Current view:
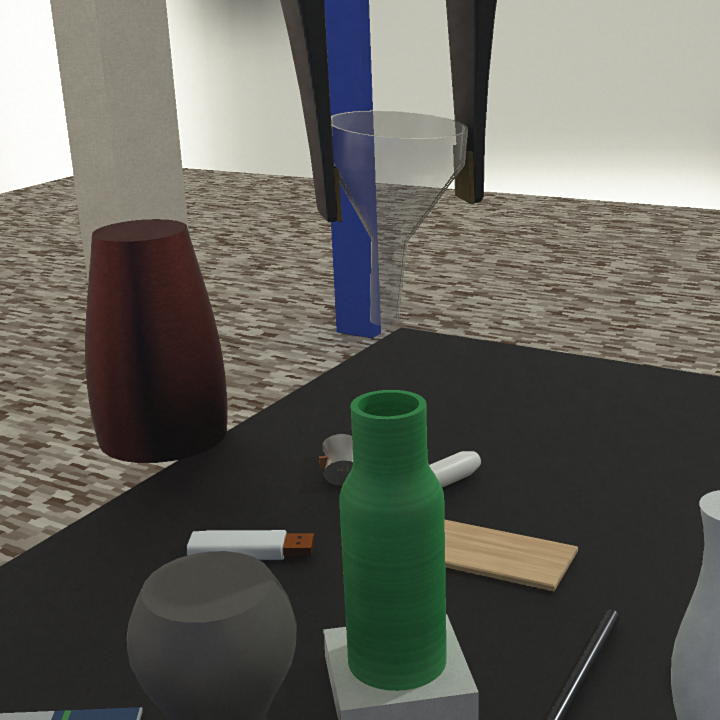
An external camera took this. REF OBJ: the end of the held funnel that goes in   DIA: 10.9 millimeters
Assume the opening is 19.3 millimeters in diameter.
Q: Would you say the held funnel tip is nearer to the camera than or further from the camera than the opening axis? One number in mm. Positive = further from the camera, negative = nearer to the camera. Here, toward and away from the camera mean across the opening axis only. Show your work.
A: Leading end at (384, 321), opening at (388, 404)
Gap along the axis ≈ 26.6 mm
Pushed straight in, it lands at (387, 401)
Its miss has a component of 2.7 px further from the camera
Scale that way ≈ 1.23 px/mm
Offset = 2.7 / 1.23 = 2.2 mm
So: 2.2
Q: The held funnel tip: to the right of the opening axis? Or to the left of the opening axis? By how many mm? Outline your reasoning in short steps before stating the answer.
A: Leading end at (384, 321), opening at (388, 404)
Gap along the axis ≈ 26.6 mm
Pushed straight in, it lands at (387, 401)
Its miss has a component of 1.2 px to the left
Scale that way ≈ 3.19 px/mm
Offset = 1.2 / 3.19 = 0.4 mm
So: 0.4 mm left
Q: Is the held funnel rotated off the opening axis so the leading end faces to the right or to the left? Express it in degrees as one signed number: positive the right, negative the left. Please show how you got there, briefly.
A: Leading end at (384, 321)
50 mm back along its center line: (394, 158)
If it were straight, that would be at (378, 157)
The difference has a component of 16.3 px to the right
At about 3.46 px/mm, that's 16.3 / 3.46 = 4.7 mm
Its tail end leans asin(4.7 / 50) = 5° that way, so its leading end points to the left
So: -5
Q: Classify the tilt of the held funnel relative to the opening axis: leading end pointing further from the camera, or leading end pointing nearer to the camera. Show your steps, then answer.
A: If it were straight, the held funnel would be seen about 72° from end-on
It's seen about 69° from end-on
Its tail end leans 72 - 69 = 3° nearer to the camera, so its leading end points further from the camera
So: Further
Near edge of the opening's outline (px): (388, 416)
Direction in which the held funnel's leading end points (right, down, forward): [-0.05, 0.92, 0.39]
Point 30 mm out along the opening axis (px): (385, 312)
